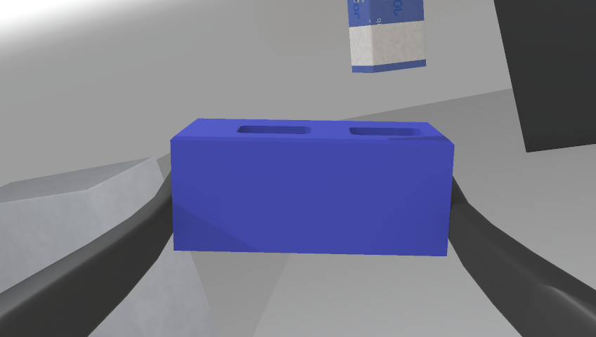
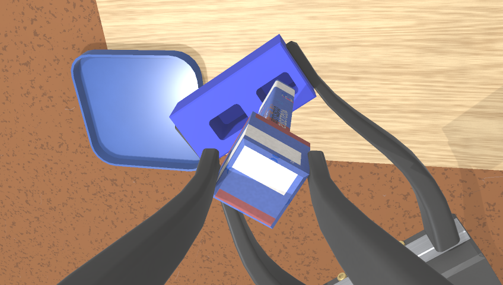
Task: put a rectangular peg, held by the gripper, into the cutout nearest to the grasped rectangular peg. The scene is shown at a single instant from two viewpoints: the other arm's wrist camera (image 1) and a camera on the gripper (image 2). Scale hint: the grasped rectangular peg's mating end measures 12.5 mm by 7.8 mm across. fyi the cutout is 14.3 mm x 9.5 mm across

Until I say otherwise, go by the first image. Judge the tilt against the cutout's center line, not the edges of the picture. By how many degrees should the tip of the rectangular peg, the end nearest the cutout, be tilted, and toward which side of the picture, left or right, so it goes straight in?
6° to the left
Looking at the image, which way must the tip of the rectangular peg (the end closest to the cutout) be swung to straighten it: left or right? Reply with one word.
left
